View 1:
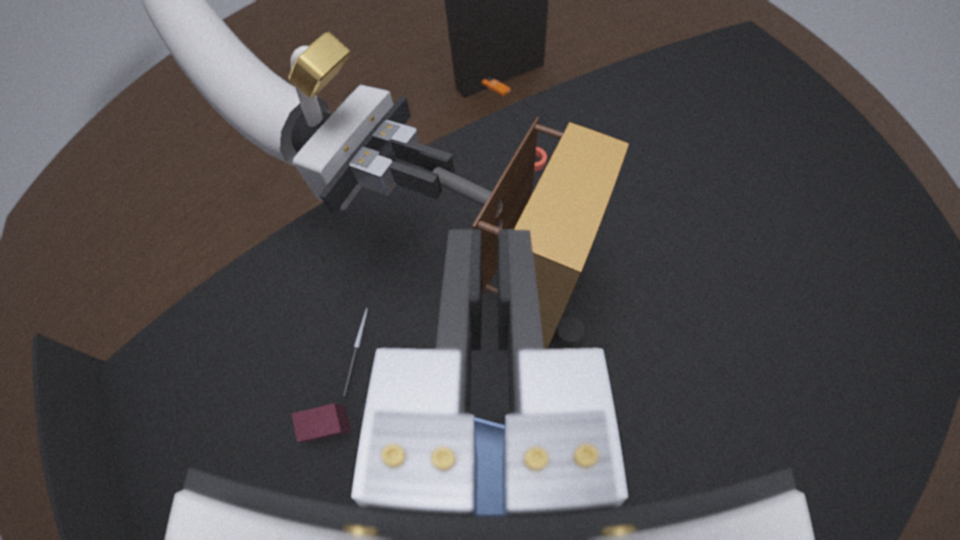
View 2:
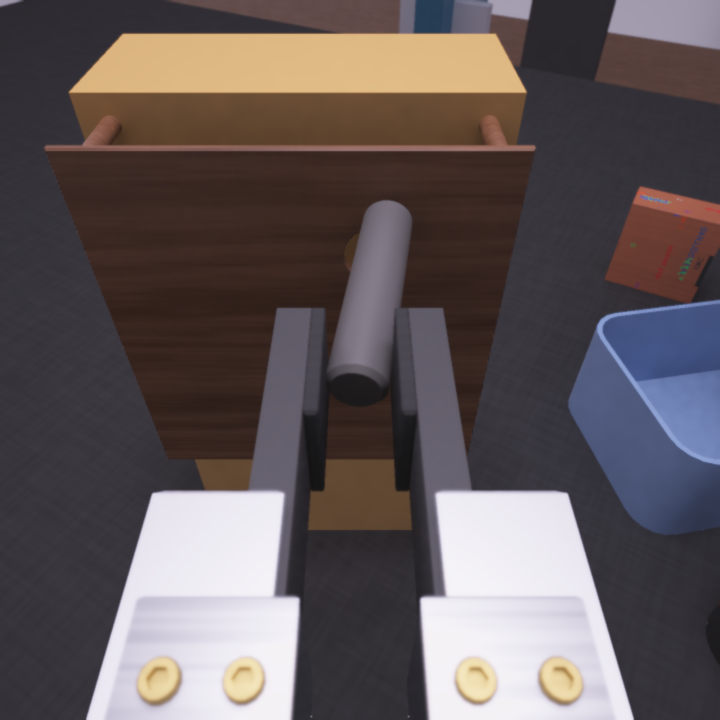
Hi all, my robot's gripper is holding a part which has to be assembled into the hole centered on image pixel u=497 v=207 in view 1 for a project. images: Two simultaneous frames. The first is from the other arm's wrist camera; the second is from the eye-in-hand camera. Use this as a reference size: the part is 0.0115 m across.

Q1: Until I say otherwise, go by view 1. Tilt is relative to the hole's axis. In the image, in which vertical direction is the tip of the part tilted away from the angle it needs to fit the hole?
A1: Down
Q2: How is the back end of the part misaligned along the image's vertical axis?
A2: Tilted up
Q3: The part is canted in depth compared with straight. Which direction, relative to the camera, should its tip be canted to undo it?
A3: Away from the camera
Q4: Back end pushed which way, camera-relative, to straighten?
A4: Toward the camera.
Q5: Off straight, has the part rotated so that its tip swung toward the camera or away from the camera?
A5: Toward the camera
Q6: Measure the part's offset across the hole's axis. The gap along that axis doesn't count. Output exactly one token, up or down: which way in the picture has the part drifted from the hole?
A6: up
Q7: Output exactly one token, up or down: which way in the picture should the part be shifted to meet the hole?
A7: down
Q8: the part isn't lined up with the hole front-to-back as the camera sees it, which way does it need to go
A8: back, away from the camera
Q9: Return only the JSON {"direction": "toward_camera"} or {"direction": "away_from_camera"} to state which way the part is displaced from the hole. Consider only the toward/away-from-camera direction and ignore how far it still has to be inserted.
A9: {"direction": "toward_camera"}
